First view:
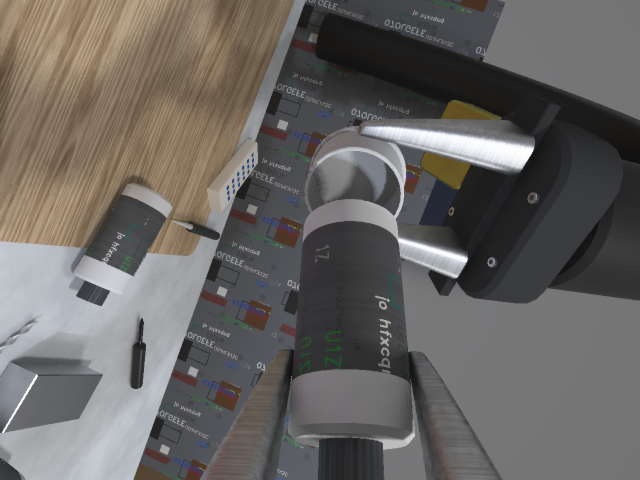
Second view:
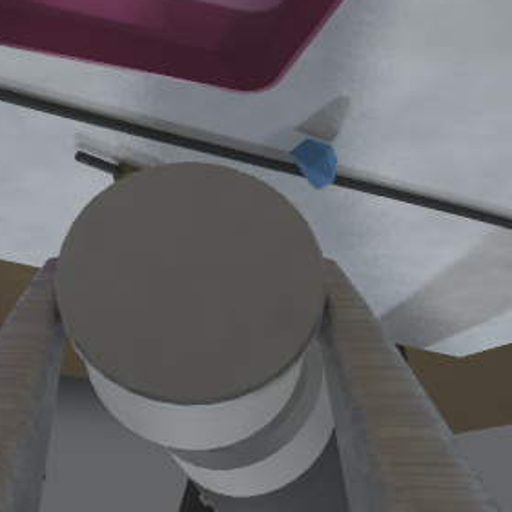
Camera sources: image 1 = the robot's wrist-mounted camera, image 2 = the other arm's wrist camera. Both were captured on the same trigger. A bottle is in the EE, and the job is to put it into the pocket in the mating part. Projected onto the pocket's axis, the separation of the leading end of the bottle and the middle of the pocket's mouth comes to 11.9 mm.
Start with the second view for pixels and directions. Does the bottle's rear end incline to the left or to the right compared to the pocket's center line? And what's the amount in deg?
22 degrees right
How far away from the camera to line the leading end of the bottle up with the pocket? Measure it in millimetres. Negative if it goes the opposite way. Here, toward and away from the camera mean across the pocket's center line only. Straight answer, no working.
1.7
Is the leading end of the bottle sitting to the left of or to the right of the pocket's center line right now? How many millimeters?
6.7 mm right
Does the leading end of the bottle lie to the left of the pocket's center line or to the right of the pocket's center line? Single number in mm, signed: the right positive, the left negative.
6.7
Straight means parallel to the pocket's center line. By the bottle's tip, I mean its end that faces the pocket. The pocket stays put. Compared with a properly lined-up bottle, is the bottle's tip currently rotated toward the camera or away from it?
The tip is rotated 12° away from the camera.
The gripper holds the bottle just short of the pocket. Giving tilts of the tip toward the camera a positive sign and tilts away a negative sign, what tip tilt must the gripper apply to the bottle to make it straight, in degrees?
+12°
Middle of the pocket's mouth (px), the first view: (353, 195)
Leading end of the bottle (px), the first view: (350, 225)
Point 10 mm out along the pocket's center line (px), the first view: (351, 207)
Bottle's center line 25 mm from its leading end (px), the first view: (350, 283)
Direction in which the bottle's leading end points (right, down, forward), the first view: [0.04, -0.83, 0.56]
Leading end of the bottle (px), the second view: (228, 371)
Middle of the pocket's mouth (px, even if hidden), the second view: (191, 333)
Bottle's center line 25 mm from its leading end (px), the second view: (272, 440)
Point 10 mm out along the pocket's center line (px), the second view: (192, 357)
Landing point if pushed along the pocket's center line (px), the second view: (229, 343)
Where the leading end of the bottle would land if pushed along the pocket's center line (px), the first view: (352, 211)
